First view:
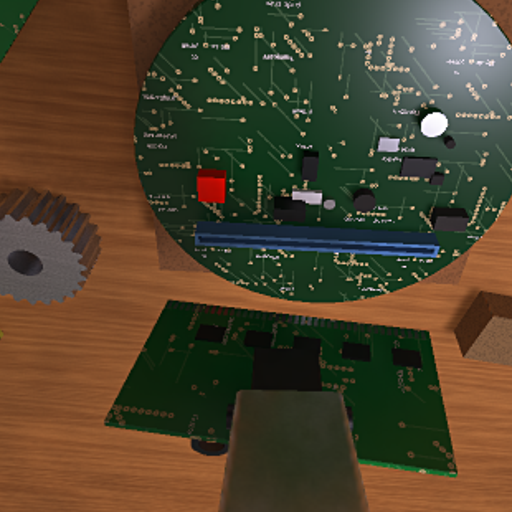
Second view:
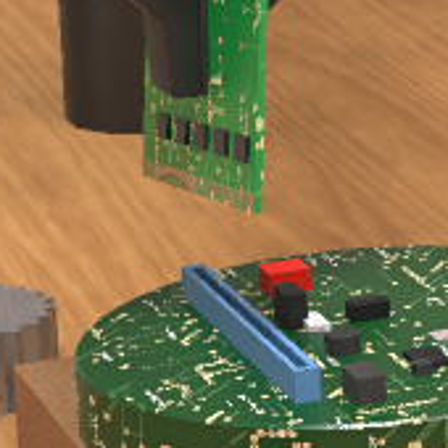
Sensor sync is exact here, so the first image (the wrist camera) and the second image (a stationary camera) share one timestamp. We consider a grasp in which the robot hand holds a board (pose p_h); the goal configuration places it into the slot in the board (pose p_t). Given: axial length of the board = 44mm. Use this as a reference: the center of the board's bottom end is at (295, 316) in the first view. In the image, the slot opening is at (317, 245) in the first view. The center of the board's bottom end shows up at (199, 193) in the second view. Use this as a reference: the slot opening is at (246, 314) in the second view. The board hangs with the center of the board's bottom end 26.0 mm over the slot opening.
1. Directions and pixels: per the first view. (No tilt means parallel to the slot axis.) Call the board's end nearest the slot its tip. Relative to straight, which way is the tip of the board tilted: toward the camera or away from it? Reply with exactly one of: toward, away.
away
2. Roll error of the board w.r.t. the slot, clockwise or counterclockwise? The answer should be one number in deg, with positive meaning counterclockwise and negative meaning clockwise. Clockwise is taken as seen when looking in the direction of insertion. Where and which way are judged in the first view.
+1.5
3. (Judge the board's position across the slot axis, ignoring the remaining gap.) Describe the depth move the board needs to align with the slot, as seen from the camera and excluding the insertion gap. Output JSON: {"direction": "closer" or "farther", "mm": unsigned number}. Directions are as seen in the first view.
{"direction": "closer", "mm": 6.2}
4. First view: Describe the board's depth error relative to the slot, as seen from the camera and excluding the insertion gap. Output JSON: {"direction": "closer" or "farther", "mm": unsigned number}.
{"direction": "farther", "mm": 6.2}
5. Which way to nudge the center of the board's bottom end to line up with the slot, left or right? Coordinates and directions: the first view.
Right
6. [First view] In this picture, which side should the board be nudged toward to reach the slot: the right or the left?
It should be nudged toward the right.
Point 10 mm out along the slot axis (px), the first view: (318, 265)
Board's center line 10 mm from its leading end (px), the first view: (291, 339)
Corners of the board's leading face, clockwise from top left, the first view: (174, 299), (422, 329), (421, 333), (174, 303)
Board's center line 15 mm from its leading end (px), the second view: (200, 124)
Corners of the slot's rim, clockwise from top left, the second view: (191, 268), (201, 267), (308, 364), (297, 366)
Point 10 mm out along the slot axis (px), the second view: (244, 269)
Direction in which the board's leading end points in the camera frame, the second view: [-0.02, 1.00, -0.04]
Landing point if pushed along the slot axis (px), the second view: (204, 310)
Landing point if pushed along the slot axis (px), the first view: (294, 259)
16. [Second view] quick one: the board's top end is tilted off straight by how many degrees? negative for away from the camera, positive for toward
-8.6°
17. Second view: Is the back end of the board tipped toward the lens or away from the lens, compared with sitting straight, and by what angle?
Away from the lens, 8.6°
